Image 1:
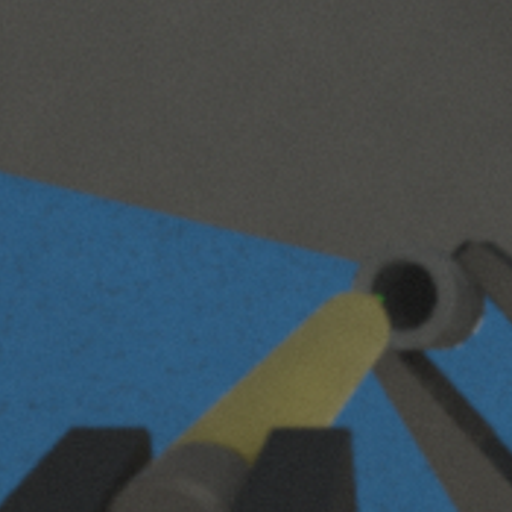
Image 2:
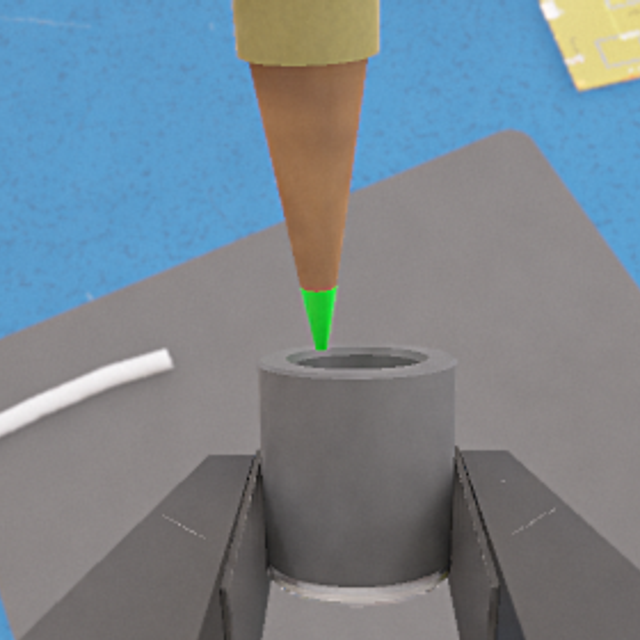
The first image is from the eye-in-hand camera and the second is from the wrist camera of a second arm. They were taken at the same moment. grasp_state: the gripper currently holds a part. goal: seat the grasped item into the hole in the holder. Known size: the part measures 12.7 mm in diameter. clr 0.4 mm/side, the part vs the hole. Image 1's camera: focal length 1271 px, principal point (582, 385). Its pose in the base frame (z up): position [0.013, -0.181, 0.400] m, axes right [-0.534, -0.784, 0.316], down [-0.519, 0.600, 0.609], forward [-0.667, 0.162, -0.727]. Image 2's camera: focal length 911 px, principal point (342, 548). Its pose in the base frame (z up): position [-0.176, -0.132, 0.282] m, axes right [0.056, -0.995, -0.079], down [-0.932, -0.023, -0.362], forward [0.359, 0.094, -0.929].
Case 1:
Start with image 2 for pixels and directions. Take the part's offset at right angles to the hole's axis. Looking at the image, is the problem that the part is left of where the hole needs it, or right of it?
It's left of it.

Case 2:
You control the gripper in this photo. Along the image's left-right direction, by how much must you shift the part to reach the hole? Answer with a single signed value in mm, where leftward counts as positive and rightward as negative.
-3.8 mm

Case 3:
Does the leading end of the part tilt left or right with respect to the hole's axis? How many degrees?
Right, 1.0°

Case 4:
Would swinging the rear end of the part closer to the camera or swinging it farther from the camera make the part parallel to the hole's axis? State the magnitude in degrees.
Farther, 16.6°

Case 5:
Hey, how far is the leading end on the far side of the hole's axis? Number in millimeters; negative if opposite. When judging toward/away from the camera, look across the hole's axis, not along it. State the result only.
2.6

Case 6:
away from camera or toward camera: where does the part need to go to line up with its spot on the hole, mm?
toward camera, 2.6 mm
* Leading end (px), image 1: (378, 299)
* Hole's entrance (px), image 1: (401, 295)
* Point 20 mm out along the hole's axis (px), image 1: (364, 289)
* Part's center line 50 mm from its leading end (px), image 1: (327, 356)
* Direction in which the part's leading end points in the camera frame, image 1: [0.00, -0.24, 0.97]
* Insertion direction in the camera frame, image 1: [0.19, -0.02, 0.98]
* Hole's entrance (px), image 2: (357, 357)
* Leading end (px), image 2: (321, 348)
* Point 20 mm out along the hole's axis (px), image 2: (355, 150)
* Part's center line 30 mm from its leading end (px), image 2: (307, 32)
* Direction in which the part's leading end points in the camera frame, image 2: [0.03, 0.79, 0.61]
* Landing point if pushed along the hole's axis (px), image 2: (321, 354)
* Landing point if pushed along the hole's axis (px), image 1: (379, 299)

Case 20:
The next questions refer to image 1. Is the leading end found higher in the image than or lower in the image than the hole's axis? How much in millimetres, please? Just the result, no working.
Lower, 1.3 mm
